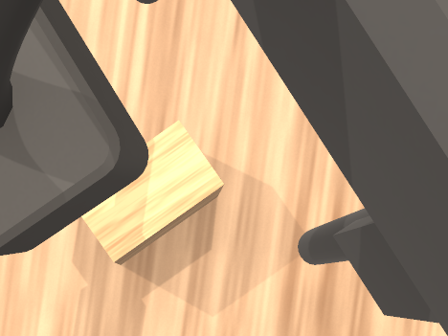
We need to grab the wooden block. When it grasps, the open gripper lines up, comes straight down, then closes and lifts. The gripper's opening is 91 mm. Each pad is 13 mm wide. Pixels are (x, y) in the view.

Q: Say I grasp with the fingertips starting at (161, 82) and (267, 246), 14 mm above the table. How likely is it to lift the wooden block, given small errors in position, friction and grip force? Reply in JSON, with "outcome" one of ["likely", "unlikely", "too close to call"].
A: {"outcome": "unlikely"}
